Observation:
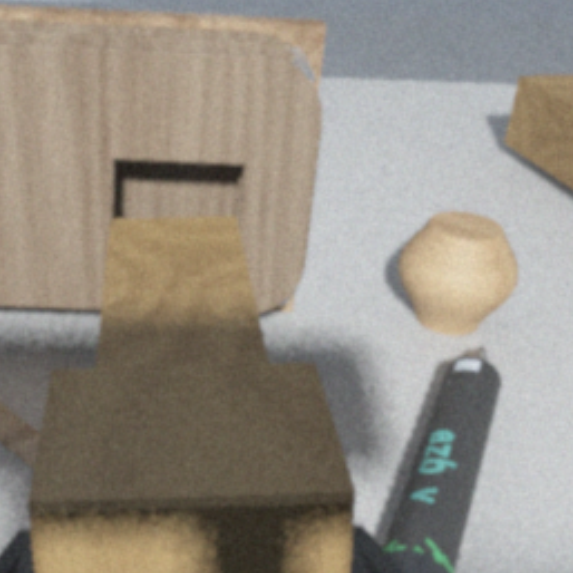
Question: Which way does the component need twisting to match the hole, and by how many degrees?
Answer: Clockwise, 4°
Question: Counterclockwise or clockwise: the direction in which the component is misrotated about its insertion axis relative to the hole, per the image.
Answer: counterclockwise
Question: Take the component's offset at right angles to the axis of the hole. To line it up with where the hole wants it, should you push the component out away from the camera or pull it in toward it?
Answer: Pull in
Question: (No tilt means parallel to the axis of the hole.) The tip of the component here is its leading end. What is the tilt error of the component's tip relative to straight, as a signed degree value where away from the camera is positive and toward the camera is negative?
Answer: +3°
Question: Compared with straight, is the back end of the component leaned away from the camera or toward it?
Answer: Toward the camera
